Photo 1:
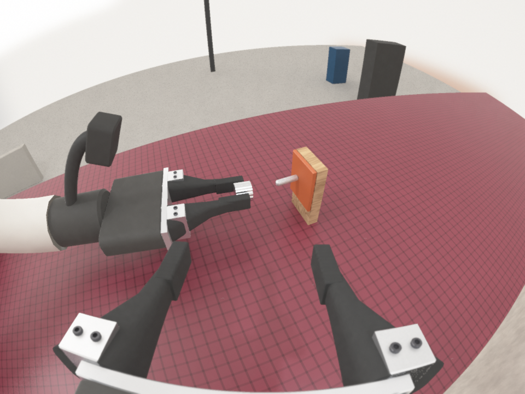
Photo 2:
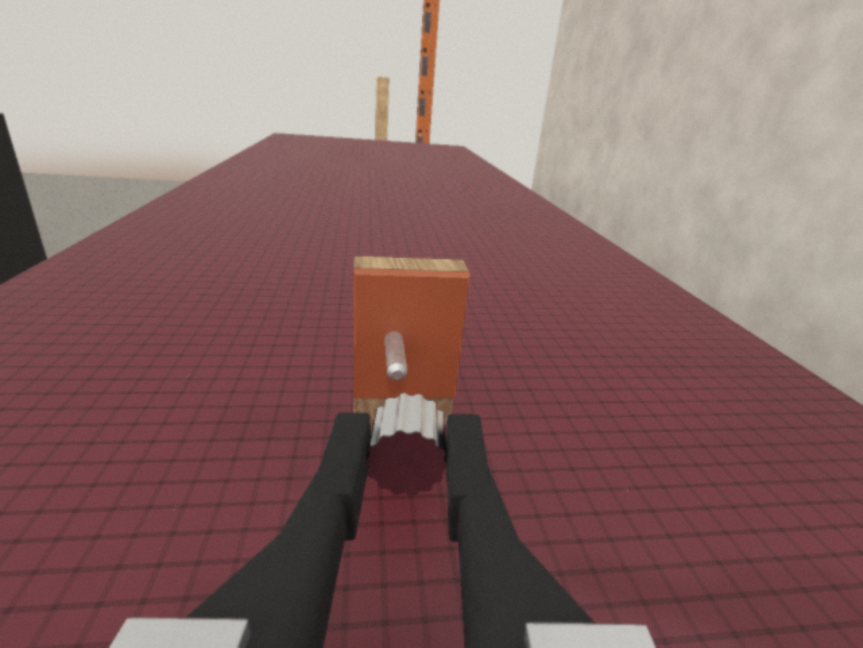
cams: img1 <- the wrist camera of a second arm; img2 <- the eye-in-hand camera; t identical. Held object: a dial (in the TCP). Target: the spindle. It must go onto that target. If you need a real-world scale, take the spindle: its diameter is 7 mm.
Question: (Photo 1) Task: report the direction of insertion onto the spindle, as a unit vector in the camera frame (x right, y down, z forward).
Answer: [0.92, -0.29, 0.26]
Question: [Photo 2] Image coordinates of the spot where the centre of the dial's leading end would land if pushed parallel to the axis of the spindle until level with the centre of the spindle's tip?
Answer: (402, 369)
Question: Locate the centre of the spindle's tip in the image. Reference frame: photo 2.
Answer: (397, 374)
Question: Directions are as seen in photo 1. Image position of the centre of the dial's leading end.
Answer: (250, 190)
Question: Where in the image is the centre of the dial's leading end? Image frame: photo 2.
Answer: (409, 424)
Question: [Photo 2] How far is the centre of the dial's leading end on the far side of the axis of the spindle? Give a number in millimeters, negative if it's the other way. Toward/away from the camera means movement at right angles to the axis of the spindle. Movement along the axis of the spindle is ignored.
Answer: -1.9
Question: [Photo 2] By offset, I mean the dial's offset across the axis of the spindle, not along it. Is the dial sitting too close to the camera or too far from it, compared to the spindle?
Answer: Too close
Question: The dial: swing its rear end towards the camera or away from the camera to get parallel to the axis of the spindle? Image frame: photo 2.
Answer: away
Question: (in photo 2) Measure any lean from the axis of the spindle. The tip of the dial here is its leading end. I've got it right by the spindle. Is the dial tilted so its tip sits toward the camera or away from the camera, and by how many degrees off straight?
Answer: Tip away from the camera, 4°
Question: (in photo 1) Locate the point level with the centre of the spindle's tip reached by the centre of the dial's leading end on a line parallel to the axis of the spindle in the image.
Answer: (276, 183)
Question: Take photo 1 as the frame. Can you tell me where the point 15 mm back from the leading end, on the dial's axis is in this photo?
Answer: (236, 193)
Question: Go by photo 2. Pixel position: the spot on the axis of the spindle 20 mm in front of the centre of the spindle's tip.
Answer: (401, 410)
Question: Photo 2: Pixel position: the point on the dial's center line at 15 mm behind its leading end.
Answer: (406, 459)
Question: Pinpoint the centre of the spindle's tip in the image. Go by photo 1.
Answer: (275, 183)
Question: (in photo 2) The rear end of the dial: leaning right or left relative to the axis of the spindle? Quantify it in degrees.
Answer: left, 7 deg
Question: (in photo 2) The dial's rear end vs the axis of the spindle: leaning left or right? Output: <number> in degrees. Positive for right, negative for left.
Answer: -7
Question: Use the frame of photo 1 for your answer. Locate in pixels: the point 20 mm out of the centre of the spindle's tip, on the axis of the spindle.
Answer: (258, 188)
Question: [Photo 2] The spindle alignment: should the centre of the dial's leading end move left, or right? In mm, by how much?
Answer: left, 2.0 mm
